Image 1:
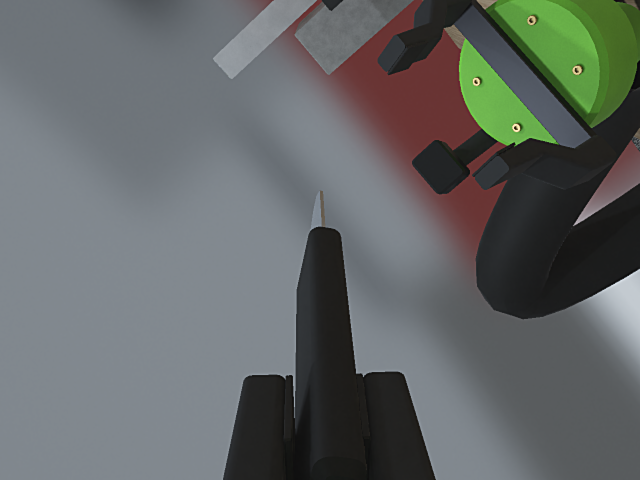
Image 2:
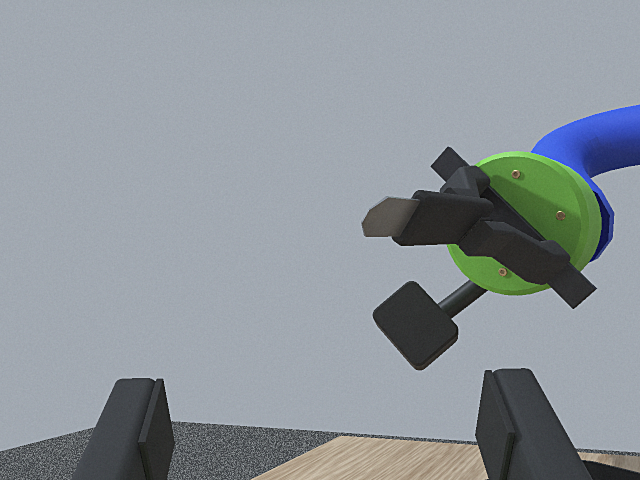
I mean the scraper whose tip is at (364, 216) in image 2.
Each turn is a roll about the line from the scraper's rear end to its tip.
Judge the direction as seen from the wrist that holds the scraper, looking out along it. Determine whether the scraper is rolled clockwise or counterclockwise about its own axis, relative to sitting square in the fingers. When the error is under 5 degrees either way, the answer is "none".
Clockwise

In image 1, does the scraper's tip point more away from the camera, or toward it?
Away

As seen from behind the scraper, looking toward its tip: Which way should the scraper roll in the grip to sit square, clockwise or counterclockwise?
Counterclockwise
